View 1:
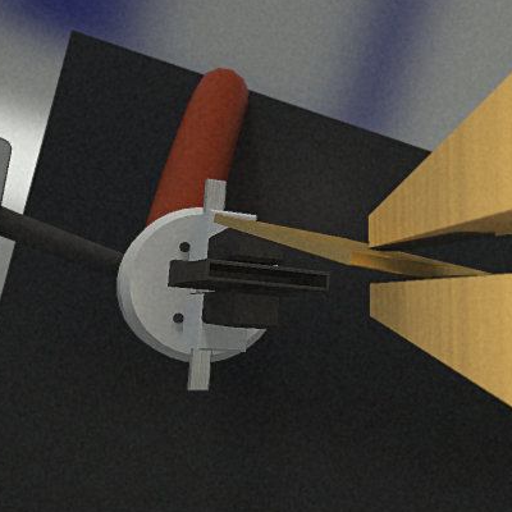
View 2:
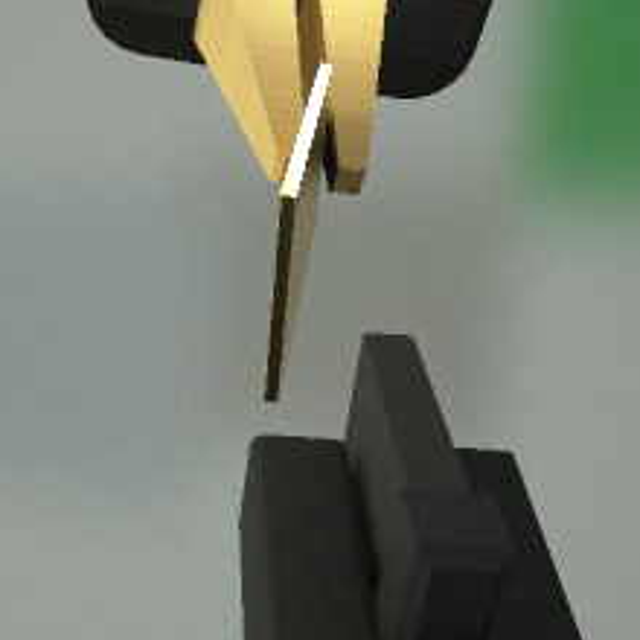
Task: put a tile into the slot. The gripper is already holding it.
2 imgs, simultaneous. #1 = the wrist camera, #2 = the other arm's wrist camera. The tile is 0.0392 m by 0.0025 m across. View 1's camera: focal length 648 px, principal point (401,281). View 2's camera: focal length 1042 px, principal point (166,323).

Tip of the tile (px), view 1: (281,230)
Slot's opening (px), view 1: (271,275)
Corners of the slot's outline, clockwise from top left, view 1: (210,262), (327,275), (326,287), (208,276)
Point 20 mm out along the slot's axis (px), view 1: (294,273)
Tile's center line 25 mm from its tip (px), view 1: (315,239)
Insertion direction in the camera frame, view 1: [-0.53, 0.02, 0.85]
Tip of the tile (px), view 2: (278,304)
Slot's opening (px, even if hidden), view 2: (362,460)
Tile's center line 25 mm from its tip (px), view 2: (293,245)
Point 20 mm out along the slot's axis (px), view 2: (345,387)
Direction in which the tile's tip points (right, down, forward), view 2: [-0.21, 0.46, -0.86]
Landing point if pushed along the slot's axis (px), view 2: (293,404)
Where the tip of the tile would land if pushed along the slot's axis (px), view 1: (247,238)
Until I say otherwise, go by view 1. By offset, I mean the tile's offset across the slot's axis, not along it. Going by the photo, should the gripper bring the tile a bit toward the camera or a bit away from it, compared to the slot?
A bit away from the camera, 6 mm.
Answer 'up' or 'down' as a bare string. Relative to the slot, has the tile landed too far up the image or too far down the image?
up
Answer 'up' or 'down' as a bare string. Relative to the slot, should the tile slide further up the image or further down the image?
down
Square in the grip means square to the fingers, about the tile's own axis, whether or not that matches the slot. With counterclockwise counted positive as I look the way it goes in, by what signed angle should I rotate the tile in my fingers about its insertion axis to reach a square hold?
8°
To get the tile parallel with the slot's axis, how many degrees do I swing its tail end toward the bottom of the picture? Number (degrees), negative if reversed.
-10
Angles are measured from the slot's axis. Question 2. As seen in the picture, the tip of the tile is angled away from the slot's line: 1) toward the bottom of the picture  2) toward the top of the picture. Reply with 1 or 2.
2
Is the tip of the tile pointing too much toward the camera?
No
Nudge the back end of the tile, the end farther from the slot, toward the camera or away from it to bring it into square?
Away from it
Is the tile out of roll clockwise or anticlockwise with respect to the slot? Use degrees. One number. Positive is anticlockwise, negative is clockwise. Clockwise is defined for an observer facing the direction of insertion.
-3
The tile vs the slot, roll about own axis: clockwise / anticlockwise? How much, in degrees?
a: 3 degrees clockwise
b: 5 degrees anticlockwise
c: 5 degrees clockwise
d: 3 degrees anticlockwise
a
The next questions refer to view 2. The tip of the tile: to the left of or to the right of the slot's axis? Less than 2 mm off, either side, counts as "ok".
Left
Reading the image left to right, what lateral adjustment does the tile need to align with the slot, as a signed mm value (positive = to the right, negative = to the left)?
+8 mm
